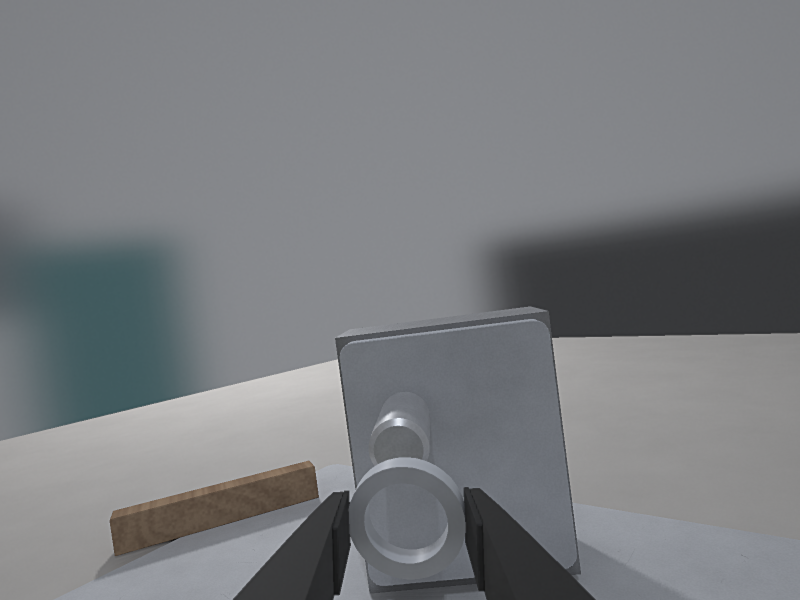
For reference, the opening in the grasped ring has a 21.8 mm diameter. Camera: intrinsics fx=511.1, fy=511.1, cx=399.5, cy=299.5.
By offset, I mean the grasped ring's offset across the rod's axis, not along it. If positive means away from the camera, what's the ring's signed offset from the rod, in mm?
+4.3 mm
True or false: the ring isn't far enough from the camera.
False
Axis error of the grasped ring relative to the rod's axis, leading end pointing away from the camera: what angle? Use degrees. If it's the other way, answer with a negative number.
-5
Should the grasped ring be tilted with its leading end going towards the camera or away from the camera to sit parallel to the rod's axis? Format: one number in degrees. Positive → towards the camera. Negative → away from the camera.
-5
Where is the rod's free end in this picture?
[398, 450]
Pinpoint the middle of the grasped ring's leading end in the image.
[408, 511]
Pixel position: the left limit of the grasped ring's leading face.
[353, 500]
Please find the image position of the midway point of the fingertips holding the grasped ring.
[407, 516]
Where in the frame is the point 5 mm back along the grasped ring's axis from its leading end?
[406, 521]
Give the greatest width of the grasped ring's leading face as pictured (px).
115 px
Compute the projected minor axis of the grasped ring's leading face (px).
105 px
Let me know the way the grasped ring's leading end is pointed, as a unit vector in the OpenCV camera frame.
[0.13, -0.11, 0.98]
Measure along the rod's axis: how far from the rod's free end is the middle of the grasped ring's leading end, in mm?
34.5 mm
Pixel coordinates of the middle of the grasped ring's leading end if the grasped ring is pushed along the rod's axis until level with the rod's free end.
[413, 465]
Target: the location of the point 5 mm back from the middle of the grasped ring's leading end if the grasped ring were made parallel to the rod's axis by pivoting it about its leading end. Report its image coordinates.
[407, 520]
